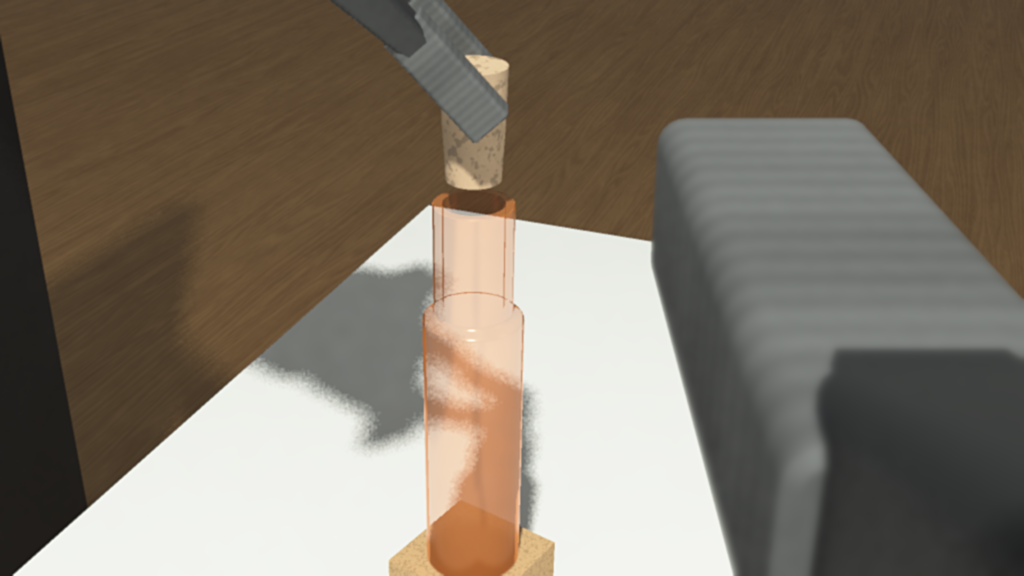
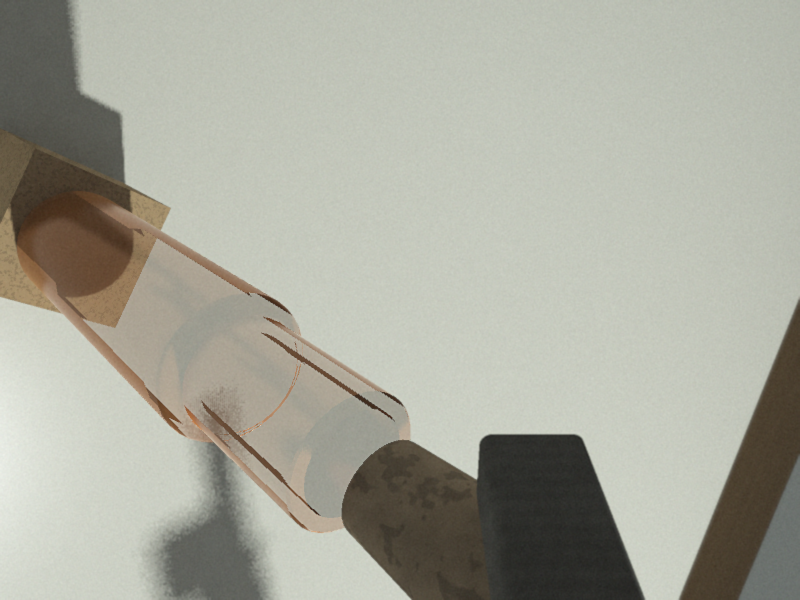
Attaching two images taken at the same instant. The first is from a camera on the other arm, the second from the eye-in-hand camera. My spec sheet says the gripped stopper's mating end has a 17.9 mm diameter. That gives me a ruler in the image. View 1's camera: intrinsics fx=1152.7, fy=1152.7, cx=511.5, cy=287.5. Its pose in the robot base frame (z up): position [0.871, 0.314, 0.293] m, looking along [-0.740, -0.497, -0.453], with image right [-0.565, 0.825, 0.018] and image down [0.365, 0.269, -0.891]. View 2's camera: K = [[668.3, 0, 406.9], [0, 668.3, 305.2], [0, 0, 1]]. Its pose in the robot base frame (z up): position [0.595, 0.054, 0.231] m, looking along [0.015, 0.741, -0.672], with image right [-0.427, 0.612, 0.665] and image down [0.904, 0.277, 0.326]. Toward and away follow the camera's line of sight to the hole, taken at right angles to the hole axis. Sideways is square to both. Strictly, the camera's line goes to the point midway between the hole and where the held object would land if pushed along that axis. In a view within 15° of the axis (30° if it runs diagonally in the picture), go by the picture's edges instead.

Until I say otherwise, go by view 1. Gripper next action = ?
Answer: It's lined up and straight, so push it straight in.
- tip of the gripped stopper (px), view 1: (473, 178)
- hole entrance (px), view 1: (473, 203)
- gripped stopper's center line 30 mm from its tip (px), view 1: (473, 76)
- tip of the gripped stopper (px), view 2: (385, 488)
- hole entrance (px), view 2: (354, 464)
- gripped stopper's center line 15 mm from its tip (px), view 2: (458, 547)
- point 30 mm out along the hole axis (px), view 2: (501, 580)
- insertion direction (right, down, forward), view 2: [-0.67, -0.33, 0.67]
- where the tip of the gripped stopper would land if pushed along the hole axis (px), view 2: (353, 464)
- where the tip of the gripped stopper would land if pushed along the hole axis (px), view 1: (473, 203)
